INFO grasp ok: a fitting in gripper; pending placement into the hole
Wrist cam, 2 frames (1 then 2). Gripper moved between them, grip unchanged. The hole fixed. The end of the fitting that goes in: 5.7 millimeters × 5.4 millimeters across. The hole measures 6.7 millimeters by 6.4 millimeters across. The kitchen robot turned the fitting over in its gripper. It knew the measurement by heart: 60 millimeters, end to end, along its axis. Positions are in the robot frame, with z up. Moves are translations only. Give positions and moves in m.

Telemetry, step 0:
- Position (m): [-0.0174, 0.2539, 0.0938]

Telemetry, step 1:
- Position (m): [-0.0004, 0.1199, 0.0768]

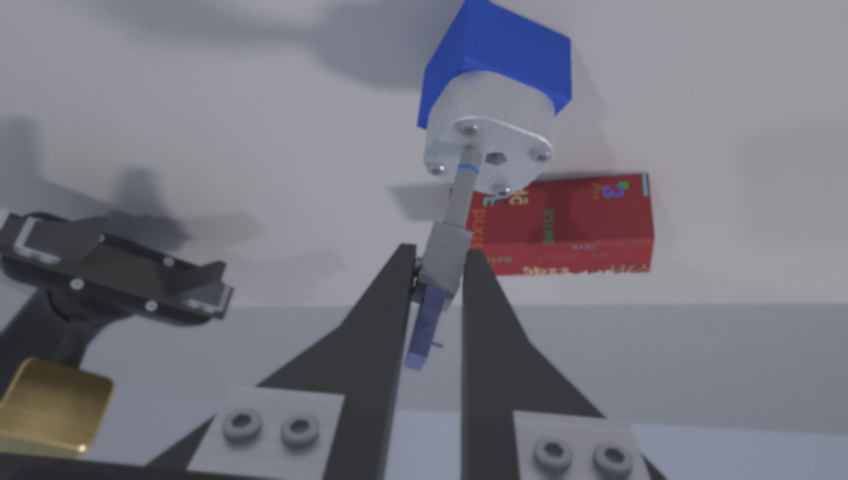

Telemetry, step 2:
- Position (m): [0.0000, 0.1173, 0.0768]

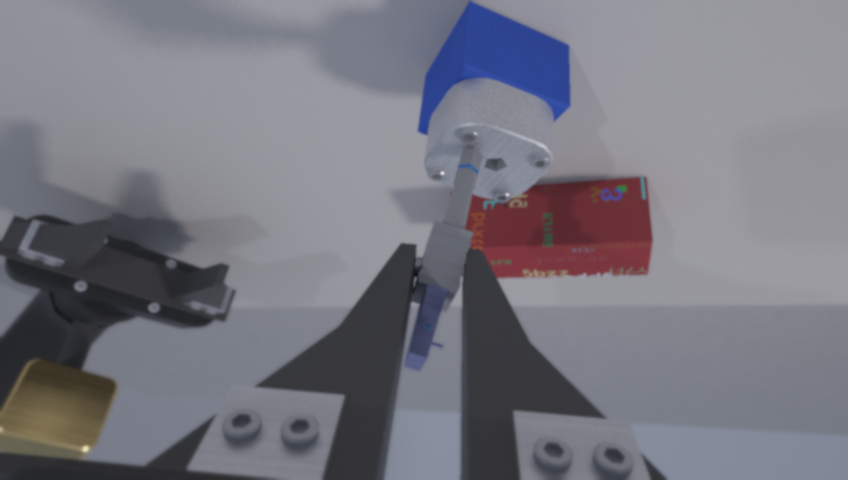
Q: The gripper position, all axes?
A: [0.0000, 0.1173, 0.0768]
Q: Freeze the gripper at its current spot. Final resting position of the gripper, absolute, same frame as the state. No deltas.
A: [0.0000, 0.1173, 0.0768]
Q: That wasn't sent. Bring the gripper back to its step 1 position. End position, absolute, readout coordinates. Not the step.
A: [-0.0004, 0.1199, 0.0768]
